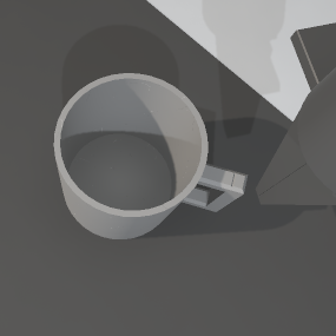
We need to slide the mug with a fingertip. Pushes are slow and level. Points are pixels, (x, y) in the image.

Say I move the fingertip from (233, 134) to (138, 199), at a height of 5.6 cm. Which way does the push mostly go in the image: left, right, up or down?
left

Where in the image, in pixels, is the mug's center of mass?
(131, 171)

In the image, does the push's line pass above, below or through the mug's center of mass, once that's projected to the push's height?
Below it

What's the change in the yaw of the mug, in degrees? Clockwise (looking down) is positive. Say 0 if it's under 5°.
22
